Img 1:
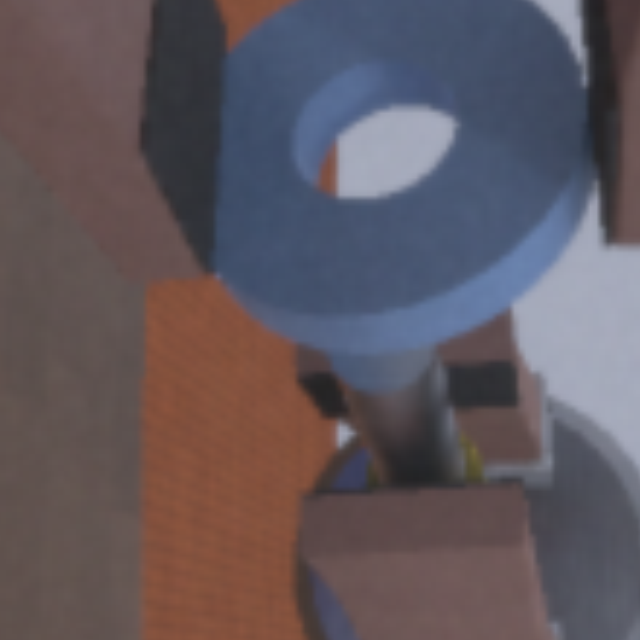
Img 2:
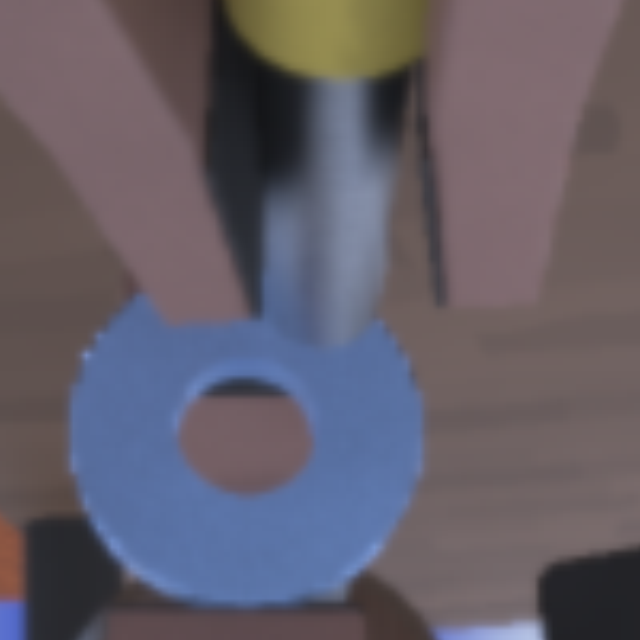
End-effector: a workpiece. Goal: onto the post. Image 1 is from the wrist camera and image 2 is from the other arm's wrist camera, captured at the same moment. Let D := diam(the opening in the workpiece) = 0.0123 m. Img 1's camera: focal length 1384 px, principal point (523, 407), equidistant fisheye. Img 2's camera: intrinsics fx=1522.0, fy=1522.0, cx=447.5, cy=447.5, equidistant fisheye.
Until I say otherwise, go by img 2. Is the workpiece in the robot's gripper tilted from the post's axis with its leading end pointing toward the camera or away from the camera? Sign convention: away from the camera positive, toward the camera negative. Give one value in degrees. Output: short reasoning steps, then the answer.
Leading end at (247, 425)
10 mm back along its center line: (242, 453)
If it were straight, that would be at (249, 468)
The difference has a component of 14.8 px away from the camera
At about 10.03 px/mm, that's 14.8 / 10.03 = 1.5 mm
Its back end leans asin(1.5 / 10) = 9° that way, so its leading end points toward the camera
Answer: -9
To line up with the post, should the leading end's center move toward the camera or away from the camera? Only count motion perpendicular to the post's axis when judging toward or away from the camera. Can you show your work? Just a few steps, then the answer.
Img 2: leading end at (247, 425), post at (320, 293)
Img 1: leading end at (395, 172), post at (381, 342)
Let g be the gap along the axis, d the offset away from img 2's camera, and s the offset to the right in img 2
s ≈ -5.9 mm
In img 2 it looks 11.7 mm out along the axis: 0.48 g - 0.88 d - 0.05 s = 11.7
In img 1 it looks 12.0 mm out along the axis: 0.43 g + 0.23 d - 0.87 s = 12.0
Solving: g = 17.7 mm, d = -3.3 mm
Answer: Away
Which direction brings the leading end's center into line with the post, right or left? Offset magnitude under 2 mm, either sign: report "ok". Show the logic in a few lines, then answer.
Leading end at (247, 425), post at (320, 293)
Gap along the axis ≈ 17.8 mm
Pushed straight on, it lands at (243, 331)
Its miss has a component of 77.5 px left
Scale that way ≈ 13.12 px/mm
Offset = 77.5 / 13.12 = 5.9 mm
Answer: Right
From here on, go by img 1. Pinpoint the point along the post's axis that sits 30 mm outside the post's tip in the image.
(324, 158)
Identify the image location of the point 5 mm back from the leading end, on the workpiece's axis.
(377, 134)
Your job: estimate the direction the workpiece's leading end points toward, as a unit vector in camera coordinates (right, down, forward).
[0.18, 0.40, 0.90]
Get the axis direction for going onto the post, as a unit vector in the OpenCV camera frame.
[0.03, 0.36, 0.93]
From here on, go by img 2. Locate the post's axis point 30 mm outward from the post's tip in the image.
(312, 444)
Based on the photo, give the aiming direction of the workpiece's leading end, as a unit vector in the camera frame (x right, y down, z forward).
[0.17, -0.24, -0.96]
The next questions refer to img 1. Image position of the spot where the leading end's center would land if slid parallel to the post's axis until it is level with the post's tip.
(419, 277)
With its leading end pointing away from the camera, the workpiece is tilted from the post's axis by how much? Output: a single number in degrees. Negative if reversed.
-5
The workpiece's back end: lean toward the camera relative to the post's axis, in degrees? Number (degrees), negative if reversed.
-5
